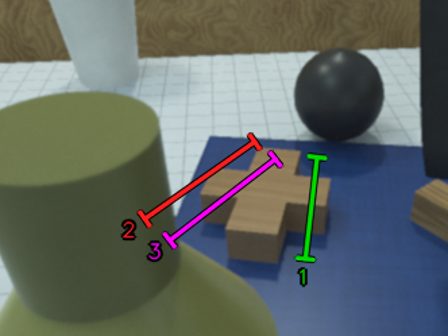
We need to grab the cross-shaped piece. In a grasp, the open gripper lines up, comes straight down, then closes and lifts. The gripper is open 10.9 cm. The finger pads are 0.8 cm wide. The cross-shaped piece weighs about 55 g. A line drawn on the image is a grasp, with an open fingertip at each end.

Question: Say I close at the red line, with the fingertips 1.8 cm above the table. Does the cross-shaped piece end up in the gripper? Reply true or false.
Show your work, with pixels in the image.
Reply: Open fingertips: [144, 218] and [254, 141]
Way in: clear.
The fingers overlap it by 0.4 cm from their tips.
They only catch its edge, so the first finger pushes it aside.
Answer: false
